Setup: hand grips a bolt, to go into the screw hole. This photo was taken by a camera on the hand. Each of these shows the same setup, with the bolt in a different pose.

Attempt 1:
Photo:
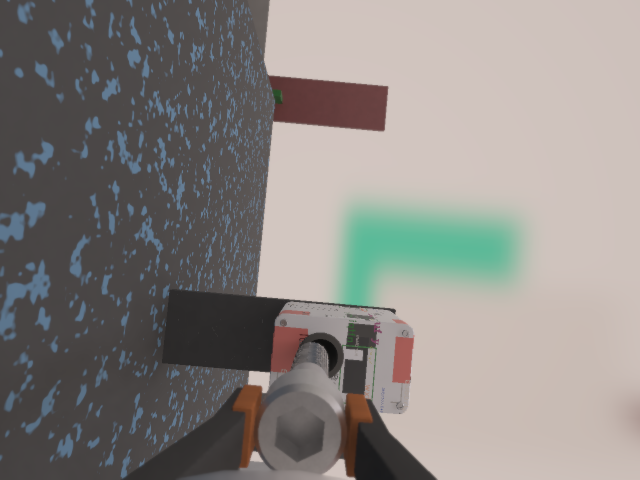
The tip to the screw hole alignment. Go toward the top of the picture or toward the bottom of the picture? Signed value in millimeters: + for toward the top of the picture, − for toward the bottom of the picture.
0.9
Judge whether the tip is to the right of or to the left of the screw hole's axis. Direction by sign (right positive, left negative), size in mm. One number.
-5.3
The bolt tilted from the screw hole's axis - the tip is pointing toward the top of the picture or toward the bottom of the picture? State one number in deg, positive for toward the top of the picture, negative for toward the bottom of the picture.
-2
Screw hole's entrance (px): [320, 356]
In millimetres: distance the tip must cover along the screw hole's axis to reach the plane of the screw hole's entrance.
Can't tell exactly from nearly end-on: about 0 to 15 mm. A look from the side would settle it.

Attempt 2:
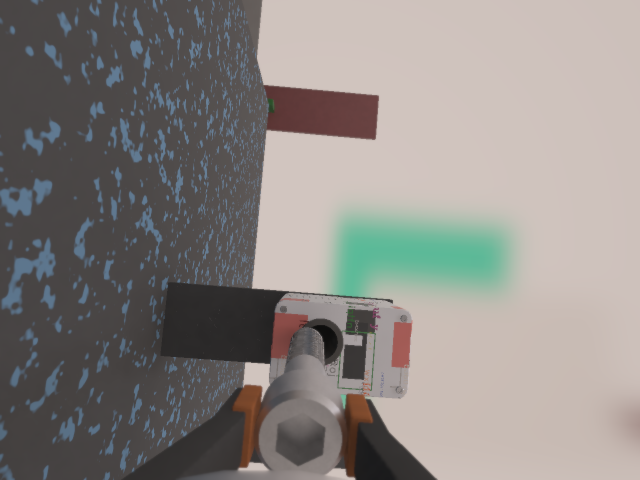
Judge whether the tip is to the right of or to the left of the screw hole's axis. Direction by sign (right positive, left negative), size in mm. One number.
-8.4
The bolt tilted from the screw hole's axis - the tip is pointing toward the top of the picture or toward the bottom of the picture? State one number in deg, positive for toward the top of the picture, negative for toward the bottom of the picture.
6
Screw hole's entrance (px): [320, 342]
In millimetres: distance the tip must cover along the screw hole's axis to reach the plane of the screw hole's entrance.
Can't tell exactly from nearly end-on: about 0 to 17 mm. A look from the side would settle it.

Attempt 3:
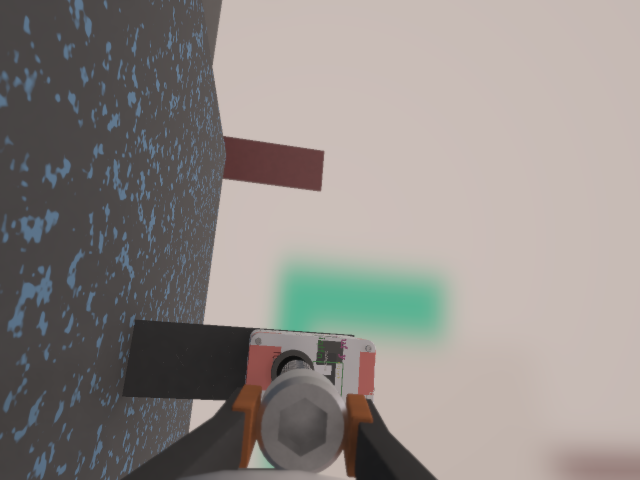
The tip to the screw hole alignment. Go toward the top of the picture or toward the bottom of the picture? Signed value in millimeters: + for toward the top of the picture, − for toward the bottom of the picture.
-0.2
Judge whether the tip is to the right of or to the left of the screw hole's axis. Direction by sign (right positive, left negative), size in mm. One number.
0.0
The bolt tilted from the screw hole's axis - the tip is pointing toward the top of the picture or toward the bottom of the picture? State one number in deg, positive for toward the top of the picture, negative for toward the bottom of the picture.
0
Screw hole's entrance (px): [292, 372]
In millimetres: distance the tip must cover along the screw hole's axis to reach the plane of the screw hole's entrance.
Can't tell exactly from nearly end-on: about 9 to 36 mm. A look from the side would settle it.

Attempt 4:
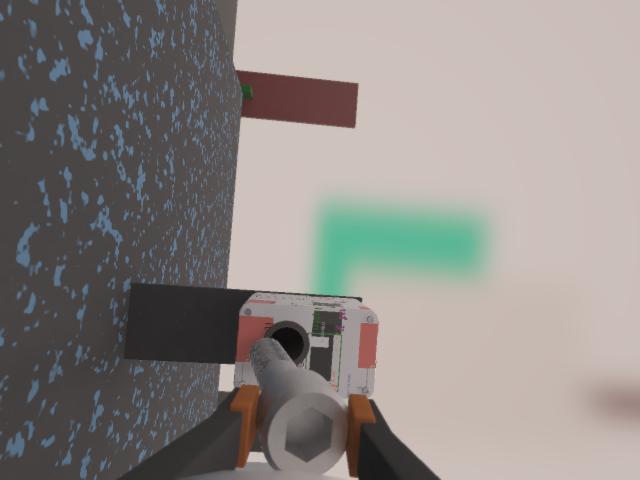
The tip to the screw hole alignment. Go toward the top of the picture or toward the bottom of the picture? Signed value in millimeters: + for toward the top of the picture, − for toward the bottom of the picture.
4.6
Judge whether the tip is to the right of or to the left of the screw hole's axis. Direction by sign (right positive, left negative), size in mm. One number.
-12.0
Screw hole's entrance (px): [286, 344]
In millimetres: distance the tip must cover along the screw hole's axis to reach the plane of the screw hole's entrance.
Can't tell exactly from nearly end-on: about 0 to 16 mm. A look from the side would settle it.

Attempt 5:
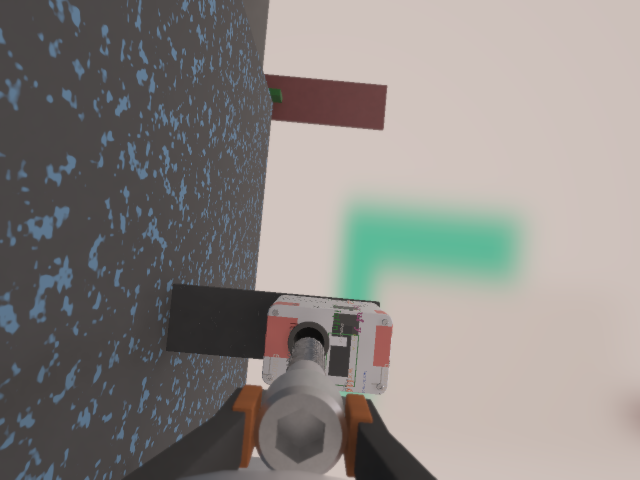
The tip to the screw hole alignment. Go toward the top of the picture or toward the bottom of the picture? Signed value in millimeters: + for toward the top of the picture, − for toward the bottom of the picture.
0.0
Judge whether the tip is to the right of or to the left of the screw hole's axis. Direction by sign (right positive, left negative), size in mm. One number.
0.0
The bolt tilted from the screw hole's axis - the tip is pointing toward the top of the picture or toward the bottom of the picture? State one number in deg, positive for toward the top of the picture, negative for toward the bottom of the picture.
0
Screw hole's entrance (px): [308, 342]
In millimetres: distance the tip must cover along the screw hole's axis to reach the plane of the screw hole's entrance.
Can't tell exactly from nearly end-on: about 16 to 43 mm. A look from the side would settle it.

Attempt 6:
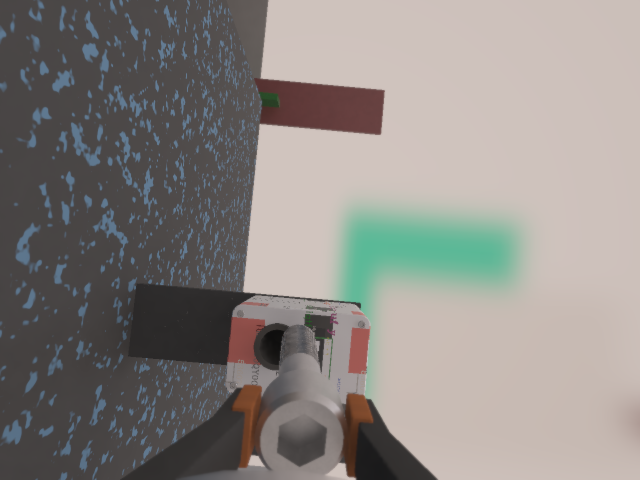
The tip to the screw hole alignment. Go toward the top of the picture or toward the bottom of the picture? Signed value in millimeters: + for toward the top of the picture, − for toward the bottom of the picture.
-4.9
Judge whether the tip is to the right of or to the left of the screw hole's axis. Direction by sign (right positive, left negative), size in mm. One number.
13.1
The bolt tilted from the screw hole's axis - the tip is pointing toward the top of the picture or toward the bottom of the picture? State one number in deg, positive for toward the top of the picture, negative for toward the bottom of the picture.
6
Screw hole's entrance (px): [276, 347]
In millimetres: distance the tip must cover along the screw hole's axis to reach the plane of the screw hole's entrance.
Can't tell exactly from nearly end-on: about 0 to 18 mm. A look from the side would settle it.

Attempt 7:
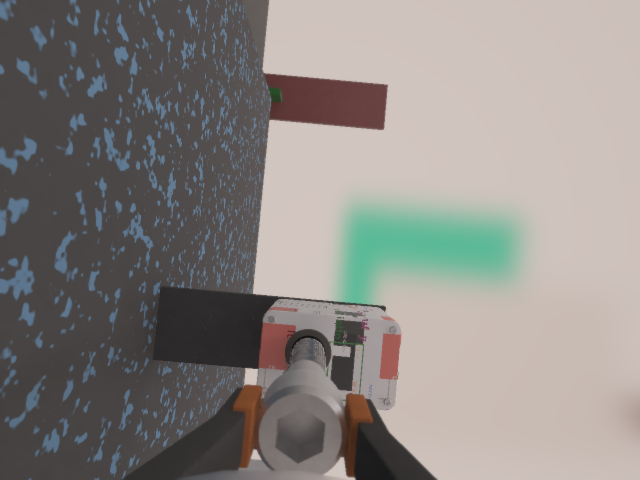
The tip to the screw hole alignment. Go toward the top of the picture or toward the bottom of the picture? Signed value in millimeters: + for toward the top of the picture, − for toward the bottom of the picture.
0.2
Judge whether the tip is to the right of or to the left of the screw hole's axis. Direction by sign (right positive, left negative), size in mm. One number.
0.2
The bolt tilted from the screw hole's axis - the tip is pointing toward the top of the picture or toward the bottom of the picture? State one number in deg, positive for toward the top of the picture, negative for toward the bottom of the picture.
0
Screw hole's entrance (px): [308, 353]
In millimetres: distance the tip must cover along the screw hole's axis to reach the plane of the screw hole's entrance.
Can't tell exactly from nearly end-on: about 0 to 16 mm. A look from the side would settle it.

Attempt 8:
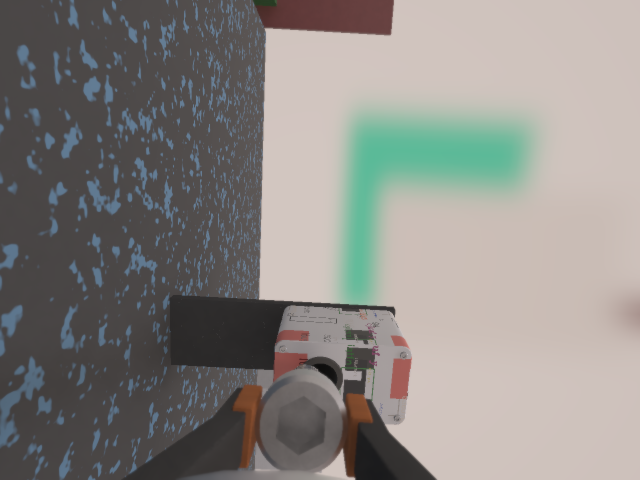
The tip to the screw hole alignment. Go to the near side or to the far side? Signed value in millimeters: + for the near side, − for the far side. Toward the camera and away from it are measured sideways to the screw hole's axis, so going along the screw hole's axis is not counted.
-3.5
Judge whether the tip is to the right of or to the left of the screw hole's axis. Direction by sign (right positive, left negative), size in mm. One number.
-8.9
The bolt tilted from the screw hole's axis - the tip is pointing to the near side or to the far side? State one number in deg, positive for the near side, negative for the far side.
-24
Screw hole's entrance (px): [320, 378]
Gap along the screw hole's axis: 9.6 mm
